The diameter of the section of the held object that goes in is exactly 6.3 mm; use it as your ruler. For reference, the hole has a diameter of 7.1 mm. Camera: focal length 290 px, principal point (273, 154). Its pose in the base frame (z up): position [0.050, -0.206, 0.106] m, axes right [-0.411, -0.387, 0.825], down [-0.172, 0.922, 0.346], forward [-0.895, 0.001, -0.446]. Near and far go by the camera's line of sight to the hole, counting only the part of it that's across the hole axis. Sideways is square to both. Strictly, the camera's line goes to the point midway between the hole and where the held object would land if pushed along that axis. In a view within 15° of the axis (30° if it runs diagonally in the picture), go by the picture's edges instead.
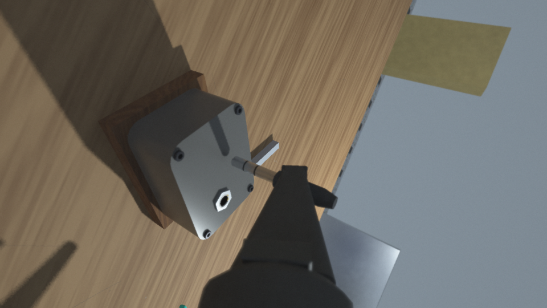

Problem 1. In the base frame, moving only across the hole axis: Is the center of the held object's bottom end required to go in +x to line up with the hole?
No
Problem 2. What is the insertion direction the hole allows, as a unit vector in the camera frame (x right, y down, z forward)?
[-0.83, -0.35, 0.45]
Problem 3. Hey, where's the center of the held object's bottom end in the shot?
(233, 160)
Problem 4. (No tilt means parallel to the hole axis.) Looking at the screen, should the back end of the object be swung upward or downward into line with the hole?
downward
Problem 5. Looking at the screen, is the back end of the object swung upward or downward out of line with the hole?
upward
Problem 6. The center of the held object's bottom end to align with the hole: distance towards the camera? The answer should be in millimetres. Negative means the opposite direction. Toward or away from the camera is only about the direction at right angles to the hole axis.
-14
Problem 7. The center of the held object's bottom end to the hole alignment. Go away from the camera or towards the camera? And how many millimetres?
14 mm away
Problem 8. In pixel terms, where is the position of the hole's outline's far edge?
(226, 201)
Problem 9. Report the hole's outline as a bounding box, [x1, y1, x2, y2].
[220, 195, 227, 206]
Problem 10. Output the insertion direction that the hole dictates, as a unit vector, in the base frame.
[0.00, 0.00, -1.00]
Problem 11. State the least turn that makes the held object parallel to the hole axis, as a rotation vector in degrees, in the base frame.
[-2, 0, 0]
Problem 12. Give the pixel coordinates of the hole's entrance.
(223, 200)
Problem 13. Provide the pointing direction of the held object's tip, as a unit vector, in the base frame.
[0.00, 0.03, -1.00]
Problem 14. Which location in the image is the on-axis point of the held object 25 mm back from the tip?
(269, 175)
